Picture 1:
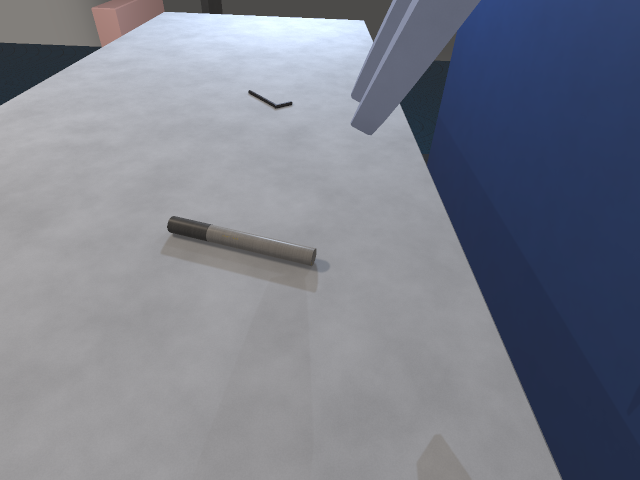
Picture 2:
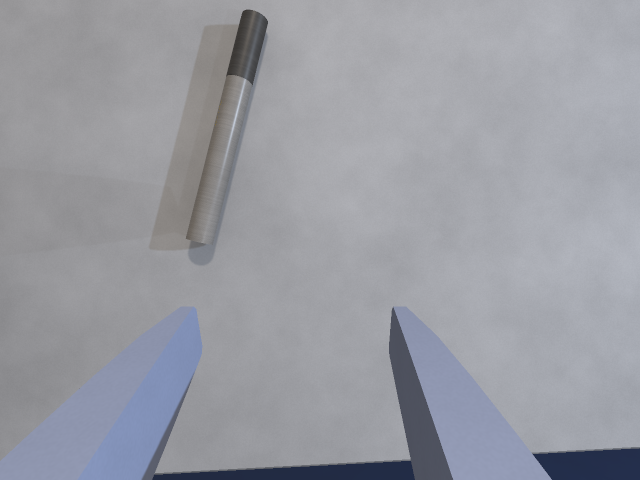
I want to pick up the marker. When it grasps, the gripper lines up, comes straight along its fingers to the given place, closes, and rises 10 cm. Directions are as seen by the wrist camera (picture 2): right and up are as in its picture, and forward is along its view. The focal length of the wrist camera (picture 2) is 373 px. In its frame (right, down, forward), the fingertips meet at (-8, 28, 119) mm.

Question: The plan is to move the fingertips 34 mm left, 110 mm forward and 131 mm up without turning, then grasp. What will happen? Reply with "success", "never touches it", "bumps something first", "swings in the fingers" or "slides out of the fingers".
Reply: success

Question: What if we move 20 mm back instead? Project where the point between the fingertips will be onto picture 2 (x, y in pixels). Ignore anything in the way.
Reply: (289, 345)

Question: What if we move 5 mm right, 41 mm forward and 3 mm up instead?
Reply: (313, 299)

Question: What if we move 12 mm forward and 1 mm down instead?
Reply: (296, 323)

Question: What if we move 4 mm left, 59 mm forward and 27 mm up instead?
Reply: (294, 243)

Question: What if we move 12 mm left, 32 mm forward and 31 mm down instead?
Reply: (269, 386)

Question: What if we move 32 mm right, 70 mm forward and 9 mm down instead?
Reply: (367, 313)

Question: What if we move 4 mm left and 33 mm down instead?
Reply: (281, 432)

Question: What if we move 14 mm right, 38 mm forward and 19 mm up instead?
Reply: (334, 261)
